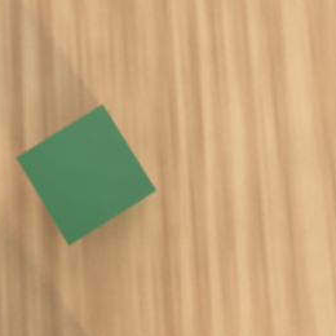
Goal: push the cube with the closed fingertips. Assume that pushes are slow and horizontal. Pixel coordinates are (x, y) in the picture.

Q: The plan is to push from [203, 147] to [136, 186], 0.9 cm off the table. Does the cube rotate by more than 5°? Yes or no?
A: Yes
